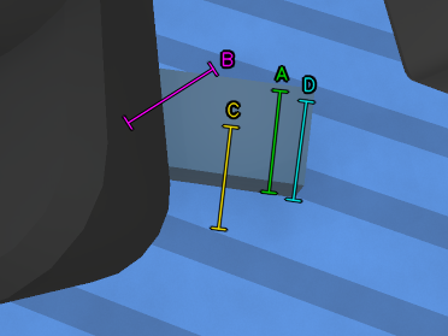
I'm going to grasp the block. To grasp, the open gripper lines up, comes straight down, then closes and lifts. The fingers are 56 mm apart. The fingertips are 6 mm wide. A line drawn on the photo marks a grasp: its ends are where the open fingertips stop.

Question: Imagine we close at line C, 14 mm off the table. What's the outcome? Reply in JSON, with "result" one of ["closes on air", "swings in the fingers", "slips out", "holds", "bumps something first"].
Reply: {"result": "bumps something first"}
